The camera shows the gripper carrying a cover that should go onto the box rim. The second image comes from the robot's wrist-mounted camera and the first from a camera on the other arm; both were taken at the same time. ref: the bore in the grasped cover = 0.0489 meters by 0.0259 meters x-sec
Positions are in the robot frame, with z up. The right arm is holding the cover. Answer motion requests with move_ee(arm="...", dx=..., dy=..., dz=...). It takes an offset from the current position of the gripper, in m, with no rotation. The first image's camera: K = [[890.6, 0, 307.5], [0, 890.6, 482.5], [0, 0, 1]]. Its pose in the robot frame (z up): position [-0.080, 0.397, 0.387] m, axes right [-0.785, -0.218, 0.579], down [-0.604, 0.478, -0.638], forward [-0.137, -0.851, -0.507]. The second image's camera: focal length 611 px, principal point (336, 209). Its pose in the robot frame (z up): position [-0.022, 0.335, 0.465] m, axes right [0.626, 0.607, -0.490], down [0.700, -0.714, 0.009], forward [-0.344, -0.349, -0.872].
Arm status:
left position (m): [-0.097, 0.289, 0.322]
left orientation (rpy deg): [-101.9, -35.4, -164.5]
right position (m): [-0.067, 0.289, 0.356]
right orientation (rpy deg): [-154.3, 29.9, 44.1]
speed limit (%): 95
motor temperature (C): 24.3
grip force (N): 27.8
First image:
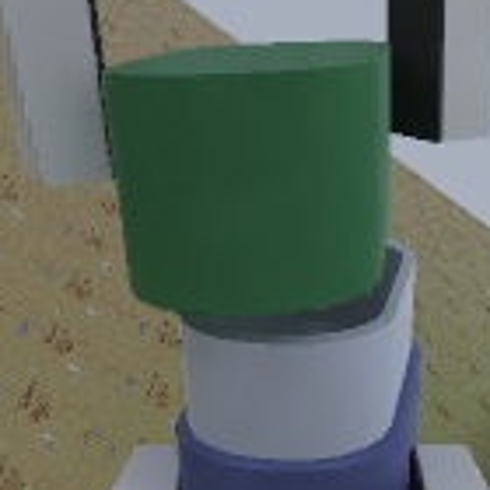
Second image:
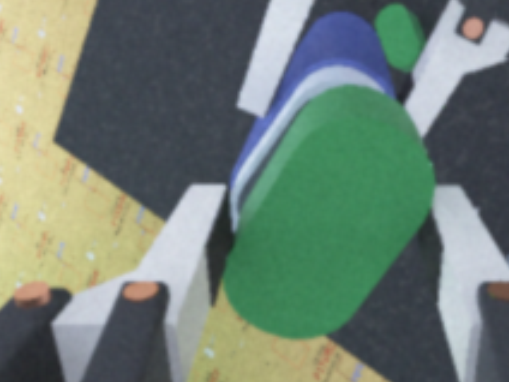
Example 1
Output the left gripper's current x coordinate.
-0.097 m
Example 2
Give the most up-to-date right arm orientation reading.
[-154.3, 29.9, 44.1]
